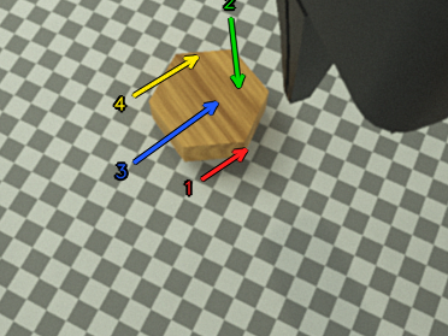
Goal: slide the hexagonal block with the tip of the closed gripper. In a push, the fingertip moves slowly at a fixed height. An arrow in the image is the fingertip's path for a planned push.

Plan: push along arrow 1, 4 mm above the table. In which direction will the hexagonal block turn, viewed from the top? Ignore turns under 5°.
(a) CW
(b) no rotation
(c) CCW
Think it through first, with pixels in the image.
The push goes from [202, 178] to [245, 150].
In the image, it goes mostly right.
The center of mass is at [209, 105]. Projected to the push's height, it's at [209, 110].
The push's line passes below the center of mass.
Pushing right, below the center of mass, turns it counterclockwise.
Answer: c
